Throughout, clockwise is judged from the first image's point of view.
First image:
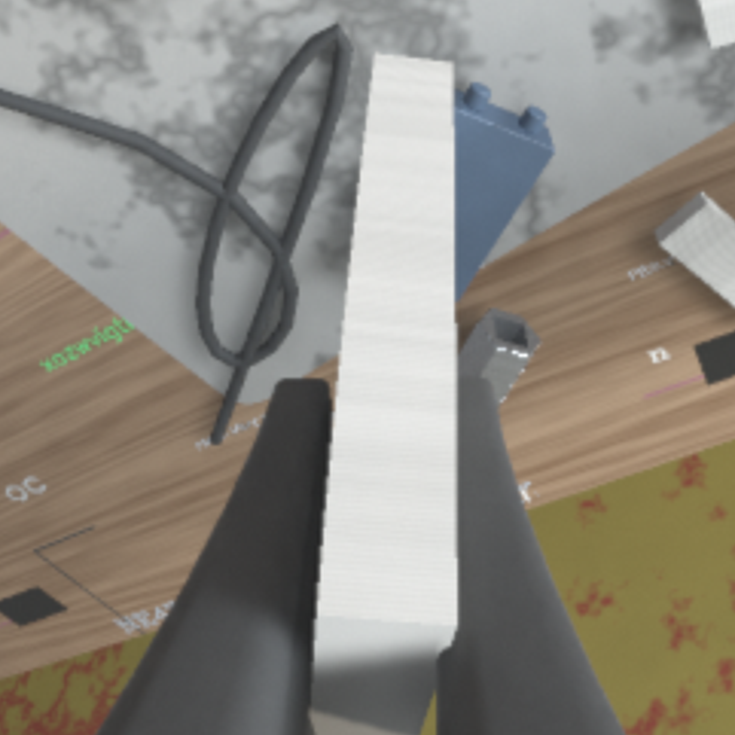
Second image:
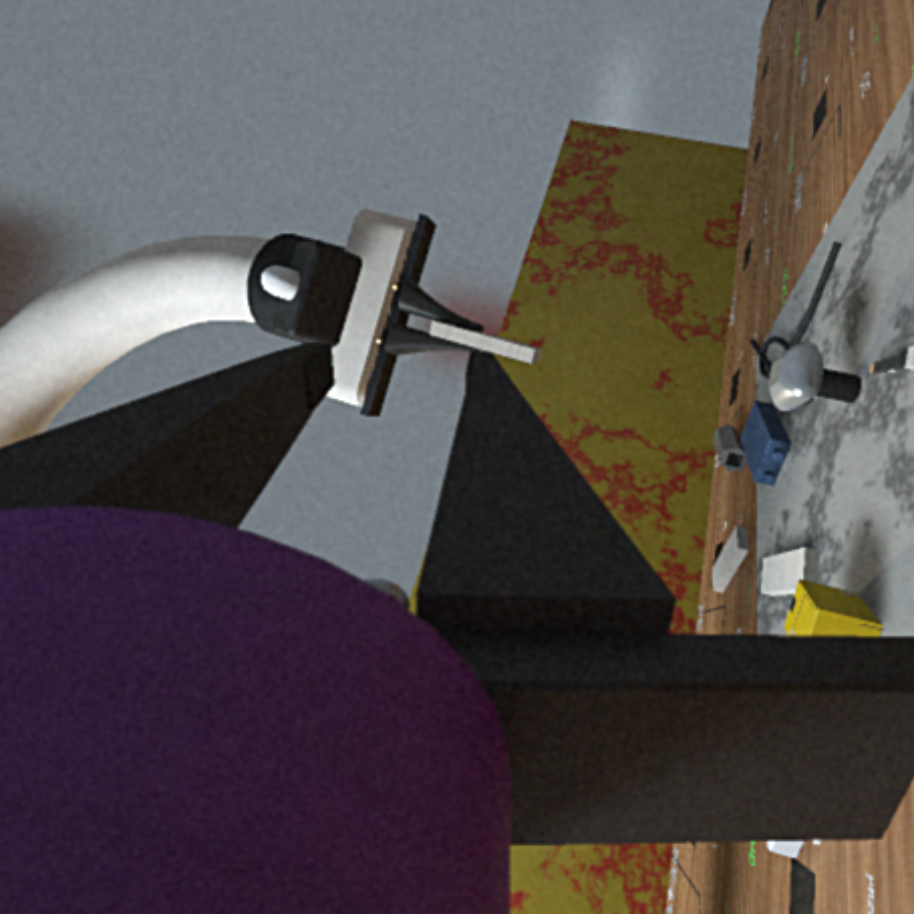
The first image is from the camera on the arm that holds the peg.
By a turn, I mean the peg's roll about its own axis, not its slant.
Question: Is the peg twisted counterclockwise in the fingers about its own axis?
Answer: no

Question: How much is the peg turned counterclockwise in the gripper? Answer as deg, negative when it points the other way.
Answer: -9
